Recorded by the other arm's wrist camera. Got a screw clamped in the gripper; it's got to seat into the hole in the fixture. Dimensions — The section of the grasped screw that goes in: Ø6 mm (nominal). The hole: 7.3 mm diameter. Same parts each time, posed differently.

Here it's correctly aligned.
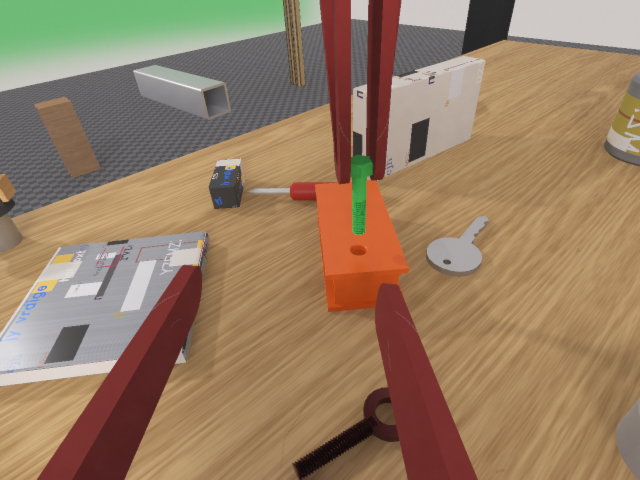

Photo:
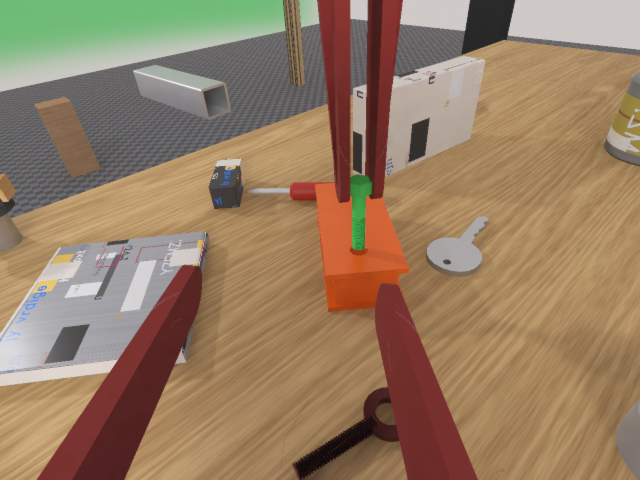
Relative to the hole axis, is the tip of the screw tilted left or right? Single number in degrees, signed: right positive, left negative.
0

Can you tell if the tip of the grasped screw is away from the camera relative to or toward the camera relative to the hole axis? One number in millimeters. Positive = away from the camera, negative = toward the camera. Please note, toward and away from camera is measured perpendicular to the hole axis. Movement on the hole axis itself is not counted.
0.1

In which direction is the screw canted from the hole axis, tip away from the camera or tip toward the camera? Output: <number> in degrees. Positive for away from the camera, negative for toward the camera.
0

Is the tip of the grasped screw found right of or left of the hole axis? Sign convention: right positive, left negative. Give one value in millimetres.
0.0

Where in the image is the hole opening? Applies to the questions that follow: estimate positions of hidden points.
[358, 249]

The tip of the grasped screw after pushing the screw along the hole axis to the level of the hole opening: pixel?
[358, 249]

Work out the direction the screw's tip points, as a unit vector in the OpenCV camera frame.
[0.06, 0.79, 0.61]

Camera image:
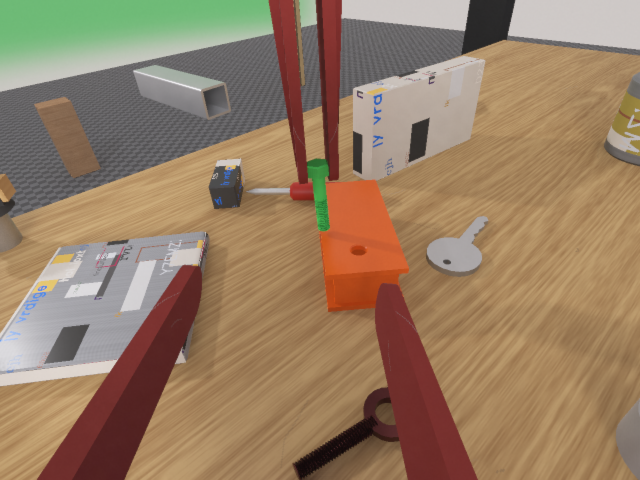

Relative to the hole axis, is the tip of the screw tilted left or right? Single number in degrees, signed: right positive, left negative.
3

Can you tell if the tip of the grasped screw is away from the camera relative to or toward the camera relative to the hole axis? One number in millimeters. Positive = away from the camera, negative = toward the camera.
13.7

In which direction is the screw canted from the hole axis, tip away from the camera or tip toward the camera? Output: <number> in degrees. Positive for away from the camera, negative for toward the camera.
-2

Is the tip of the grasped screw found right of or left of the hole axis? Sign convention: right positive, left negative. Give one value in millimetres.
-16.0

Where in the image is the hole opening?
[358, 249]

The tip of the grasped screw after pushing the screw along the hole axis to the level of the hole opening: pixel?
[324, 232]

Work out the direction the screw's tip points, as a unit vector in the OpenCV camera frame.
[0.10, 0.81, 0.58]

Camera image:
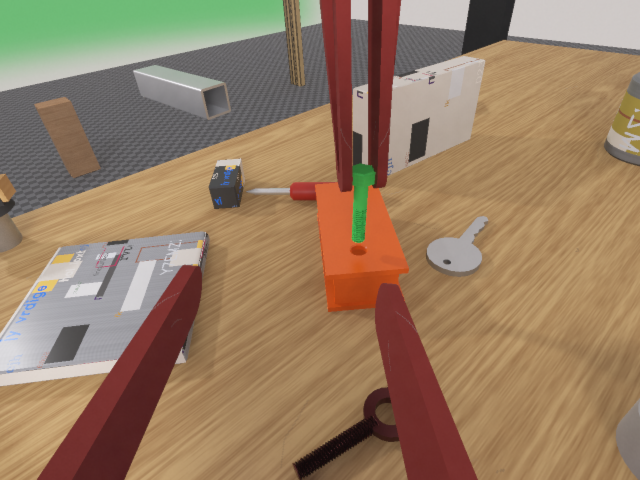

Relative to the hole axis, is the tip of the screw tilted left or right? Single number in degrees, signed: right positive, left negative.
-2

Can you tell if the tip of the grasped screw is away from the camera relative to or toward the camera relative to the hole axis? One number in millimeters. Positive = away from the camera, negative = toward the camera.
-1.8

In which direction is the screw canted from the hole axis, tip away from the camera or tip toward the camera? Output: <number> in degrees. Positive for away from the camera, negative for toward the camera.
0

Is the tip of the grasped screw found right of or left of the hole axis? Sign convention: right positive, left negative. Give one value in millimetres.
-0.3

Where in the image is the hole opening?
[358, 249]

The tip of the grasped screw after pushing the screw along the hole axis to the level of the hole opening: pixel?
[358, 252]

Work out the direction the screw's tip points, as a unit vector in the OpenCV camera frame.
[0.02, 0.79, 0.61]

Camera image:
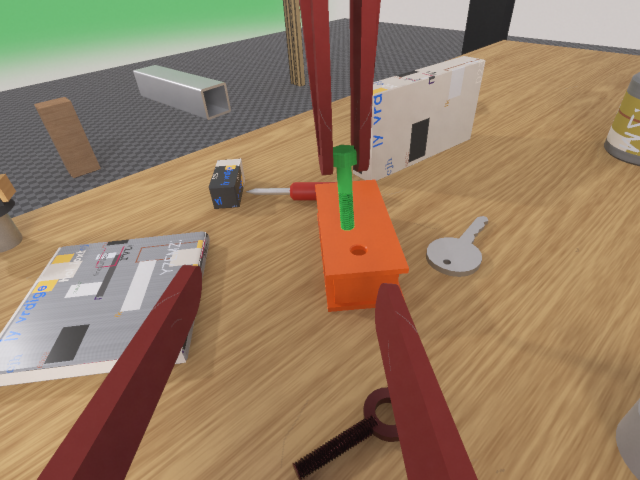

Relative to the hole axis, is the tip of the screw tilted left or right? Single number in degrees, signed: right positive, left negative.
3

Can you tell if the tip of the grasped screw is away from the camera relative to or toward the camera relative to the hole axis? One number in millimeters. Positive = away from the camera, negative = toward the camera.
-5.6

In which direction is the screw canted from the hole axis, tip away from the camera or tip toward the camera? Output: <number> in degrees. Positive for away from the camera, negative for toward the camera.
-4

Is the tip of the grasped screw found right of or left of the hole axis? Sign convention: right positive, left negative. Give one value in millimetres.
-4.8

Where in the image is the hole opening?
[358, 249]

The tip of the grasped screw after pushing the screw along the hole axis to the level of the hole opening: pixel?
[347, 257]

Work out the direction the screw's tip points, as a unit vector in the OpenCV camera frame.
[0.09, 0.83, 0.55]

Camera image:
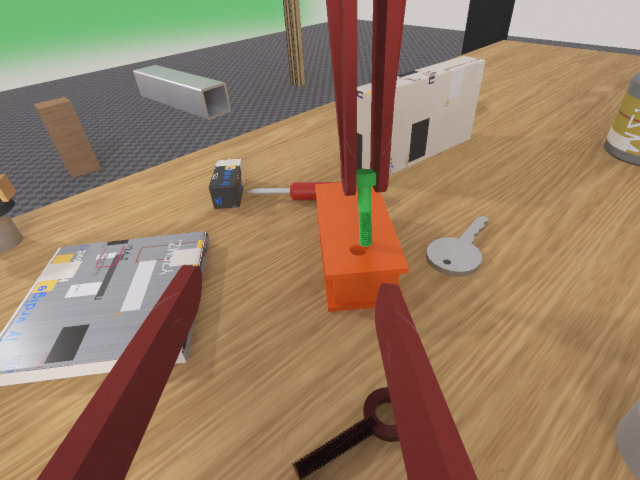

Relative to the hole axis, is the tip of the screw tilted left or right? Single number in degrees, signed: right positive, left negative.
3

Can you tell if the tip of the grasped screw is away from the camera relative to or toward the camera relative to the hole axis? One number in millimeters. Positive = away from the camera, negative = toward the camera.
3.4

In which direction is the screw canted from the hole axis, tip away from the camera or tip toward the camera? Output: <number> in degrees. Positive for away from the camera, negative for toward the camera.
-11

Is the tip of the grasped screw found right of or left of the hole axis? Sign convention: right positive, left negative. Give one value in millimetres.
3.3

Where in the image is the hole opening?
[358, 249]

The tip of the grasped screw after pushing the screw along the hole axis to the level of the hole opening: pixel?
[365, 245]

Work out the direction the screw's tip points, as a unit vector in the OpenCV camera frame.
[0.08, 0.89, 0.44]

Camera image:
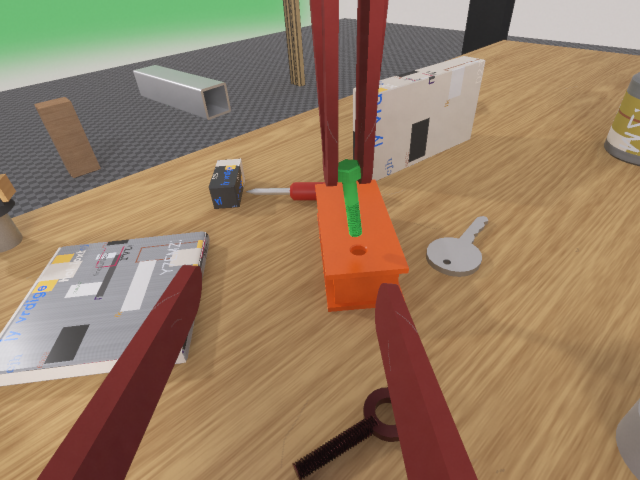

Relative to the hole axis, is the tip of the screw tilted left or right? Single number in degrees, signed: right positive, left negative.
6

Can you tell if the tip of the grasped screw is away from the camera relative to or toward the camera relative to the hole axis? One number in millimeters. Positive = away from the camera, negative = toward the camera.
0.3

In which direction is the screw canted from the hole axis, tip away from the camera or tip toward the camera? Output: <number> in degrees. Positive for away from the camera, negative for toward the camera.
2

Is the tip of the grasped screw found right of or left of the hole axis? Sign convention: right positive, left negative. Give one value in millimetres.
-1.3

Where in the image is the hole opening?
[358, 249]

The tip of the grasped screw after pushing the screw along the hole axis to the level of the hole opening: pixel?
[355, 249]

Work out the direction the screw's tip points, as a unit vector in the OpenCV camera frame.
[0.16, 0.77, 0.62]

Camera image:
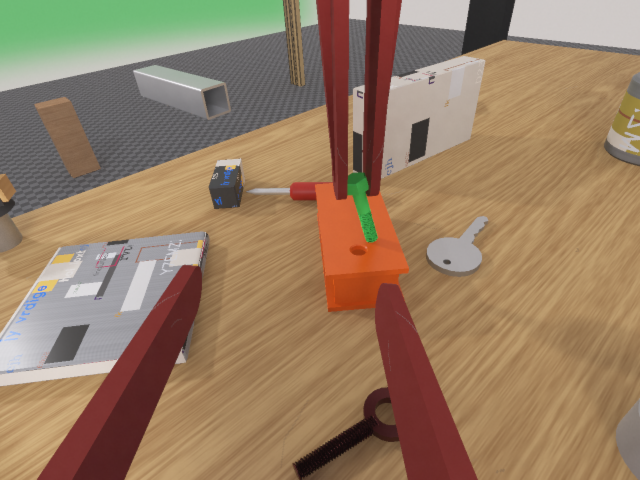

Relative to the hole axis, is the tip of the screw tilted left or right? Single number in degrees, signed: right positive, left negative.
14

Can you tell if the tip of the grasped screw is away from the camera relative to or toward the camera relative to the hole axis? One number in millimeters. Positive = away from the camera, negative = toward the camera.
7.4

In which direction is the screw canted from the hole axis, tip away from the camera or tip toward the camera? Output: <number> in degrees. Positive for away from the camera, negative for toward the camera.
4

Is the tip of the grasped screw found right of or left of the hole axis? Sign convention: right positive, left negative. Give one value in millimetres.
5.9

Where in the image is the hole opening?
[358, 249]

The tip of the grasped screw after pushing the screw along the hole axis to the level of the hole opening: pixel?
[371, 239]

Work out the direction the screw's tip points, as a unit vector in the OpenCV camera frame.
[0.29, 0.73, 0.62]
